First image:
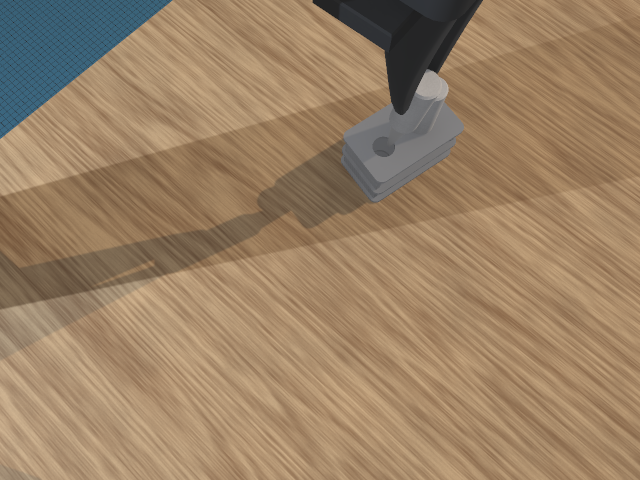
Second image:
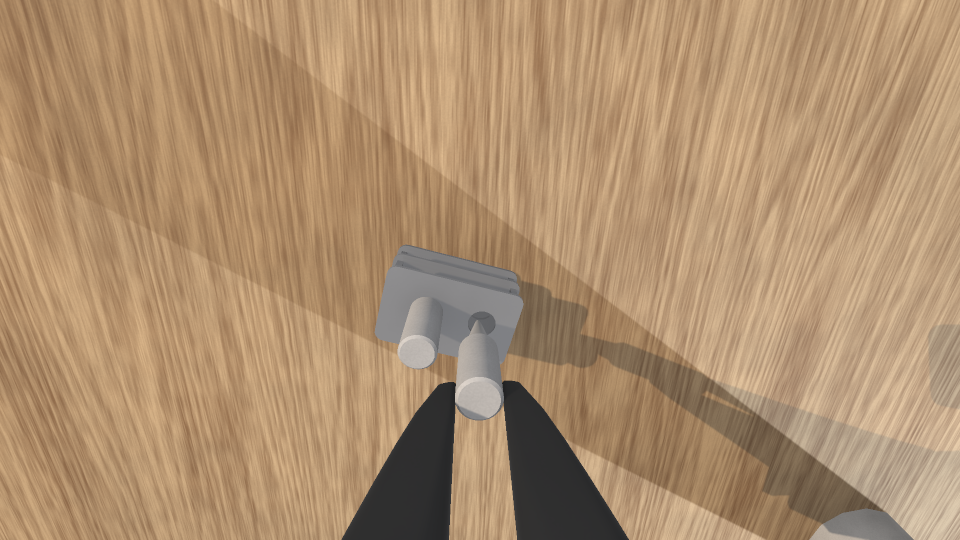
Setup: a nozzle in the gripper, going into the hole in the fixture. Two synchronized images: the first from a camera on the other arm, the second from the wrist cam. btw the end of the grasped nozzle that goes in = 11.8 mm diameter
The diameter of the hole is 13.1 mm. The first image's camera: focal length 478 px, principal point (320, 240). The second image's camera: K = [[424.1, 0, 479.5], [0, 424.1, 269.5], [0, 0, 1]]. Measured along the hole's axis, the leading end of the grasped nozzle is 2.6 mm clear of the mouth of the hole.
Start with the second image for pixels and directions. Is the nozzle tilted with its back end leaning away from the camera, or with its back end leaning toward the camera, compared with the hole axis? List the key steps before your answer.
Leading end at (477, 322)
50 mm back along its center line: (478, 375)
If it were straight, that would be at (479, 390)
The difference has a component of 14.5 px toward the camera
At about 2.39 px/mm, that's 14.5 / 2.39 = 6.1 mm
Its back end leans asin(6.1 / 50) = 7° that way, so its leading end points away from the camera
Answer: toward
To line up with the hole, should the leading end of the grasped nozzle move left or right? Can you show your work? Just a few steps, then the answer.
Leading end at (477, 322), hole at (481, 323)
Gap along the axis ≈ 2.6 mm
Pushed straight in, it lands at (477, 319)
Its miss has a component of 3.8 px left
Scale that way ≈ 2.14 px/mm
Offset = 3.8 / 2.14 = 1.8 mm
Answer: right
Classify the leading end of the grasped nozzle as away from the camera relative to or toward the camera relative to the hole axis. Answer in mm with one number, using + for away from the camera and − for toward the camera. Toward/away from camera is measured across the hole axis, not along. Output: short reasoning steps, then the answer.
The second image: leading end at (477, 322), hole at (481, 323)
The first image: leading end at (389, 144), hole at (383, 146)
Let g be the gap along the axis, d the offset away from the second image's camera, and s the offset to the right in the second image
s ≈ -1.8 mm
In the second image it looks -0.7 mm out along the axis: 0.48 g + 0.88 d + 0.01 s = -0.7
In the first image it looks 2.7 mm across the axis (right is positive): -0.93 d - 0.37 s = 2.7
Solving: g = 2.6 mm, d = -2.2 mm
Answer: -2.2
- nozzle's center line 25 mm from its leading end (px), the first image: (400, 124)
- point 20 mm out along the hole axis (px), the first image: (388, 129)
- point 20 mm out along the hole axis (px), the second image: (482, 346)
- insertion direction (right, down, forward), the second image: [-0.02, -0.36, 0.93]
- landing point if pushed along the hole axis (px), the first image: (388, 146)
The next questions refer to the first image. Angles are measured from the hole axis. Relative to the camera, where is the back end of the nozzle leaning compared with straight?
Toward the camera
